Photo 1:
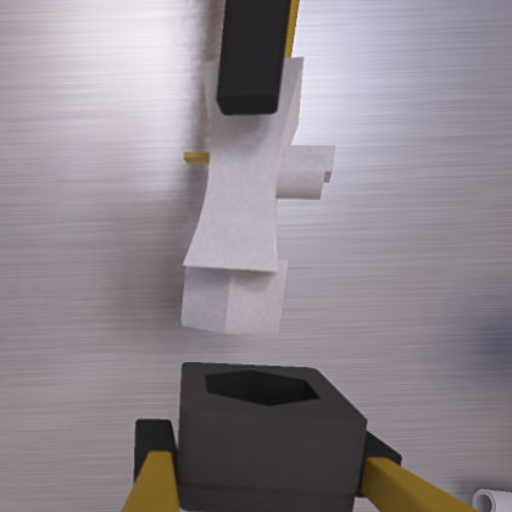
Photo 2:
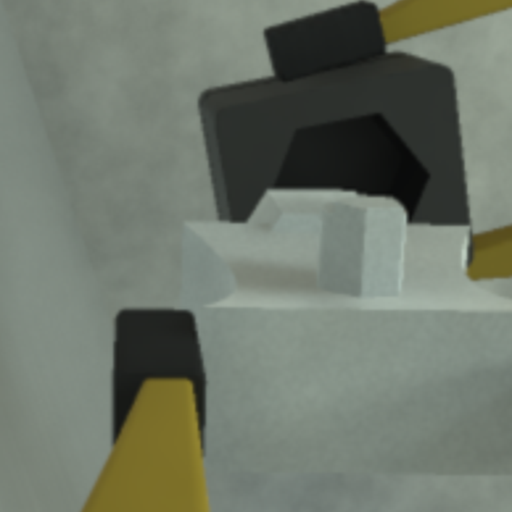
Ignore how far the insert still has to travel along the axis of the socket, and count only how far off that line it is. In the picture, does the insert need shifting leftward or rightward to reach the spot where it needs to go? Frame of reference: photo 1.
It needs shifting rightward.
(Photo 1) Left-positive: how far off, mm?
9 mm
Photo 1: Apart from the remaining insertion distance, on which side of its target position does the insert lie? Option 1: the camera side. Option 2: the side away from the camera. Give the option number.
2
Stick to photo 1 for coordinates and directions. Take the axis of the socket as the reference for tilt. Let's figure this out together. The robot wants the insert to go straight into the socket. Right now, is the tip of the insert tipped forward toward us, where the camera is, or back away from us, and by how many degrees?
Forward toward us, 4 degrees.
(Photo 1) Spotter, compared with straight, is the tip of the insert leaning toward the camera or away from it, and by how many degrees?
Toward the camera, 4°
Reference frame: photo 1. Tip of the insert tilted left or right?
Left
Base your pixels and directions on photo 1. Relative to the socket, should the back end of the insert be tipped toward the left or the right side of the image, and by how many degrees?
Toward the left side, 2 degrees
